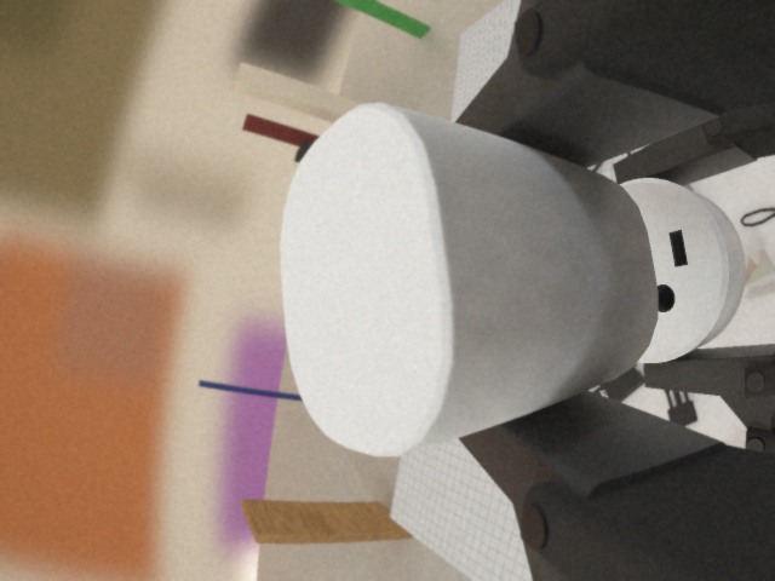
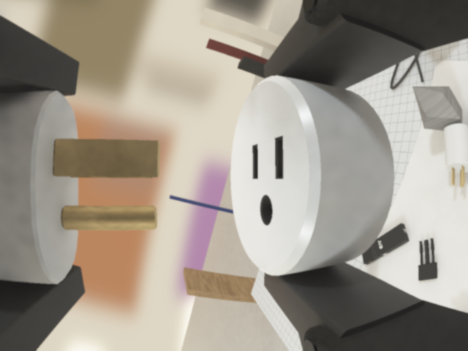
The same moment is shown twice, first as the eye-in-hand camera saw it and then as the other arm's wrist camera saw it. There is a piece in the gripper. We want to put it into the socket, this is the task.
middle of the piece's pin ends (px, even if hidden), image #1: (616, 279)
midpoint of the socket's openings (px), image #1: (659, 274)
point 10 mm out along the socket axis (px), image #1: (642, 274)
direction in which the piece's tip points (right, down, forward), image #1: [0.82, -0.02, 0.57]
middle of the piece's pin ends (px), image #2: (156, 187)
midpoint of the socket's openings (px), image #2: (266, 183)
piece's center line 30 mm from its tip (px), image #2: (13, 186)
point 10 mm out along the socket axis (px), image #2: (221, 183)
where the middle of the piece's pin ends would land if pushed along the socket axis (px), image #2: (266, 186)
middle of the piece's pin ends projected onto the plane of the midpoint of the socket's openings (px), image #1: (660, 277)

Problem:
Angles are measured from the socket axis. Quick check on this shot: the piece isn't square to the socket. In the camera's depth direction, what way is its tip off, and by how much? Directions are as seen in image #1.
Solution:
Away from the camera, 4°

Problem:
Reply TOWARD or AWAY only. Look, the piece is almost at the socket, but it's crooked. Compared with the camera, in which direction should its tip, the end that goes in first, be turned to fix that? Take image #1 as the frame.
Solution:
TOWARD

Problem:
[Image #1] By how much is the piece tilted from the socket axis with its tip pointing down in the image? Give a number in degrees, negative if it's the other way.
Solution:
1

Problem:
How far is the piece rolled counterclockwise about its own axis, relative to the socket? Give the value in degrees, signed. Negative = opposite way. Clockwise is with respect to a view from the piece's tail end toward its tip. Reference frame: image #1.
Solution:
1

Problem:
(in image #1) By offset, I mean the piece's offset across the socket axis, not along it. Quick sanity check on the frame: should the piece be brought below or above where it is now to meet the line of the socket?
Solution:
Above

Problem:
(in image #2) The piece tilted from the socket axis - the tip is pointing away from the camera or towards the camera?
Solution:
away

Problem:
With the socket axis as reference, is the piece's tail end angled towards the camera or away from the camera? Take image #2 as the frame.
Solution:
towards

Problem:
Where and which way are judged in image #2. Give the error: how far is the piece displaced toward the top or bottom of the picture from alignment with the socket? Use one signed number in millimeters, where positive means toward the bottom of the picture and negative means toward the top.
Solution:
+0.7 mm

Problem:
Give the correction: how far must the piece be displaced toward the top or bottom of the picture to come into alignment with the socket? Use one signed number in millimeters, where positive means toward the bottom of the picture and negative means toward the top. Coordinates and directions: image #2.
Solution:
-0.7 mm
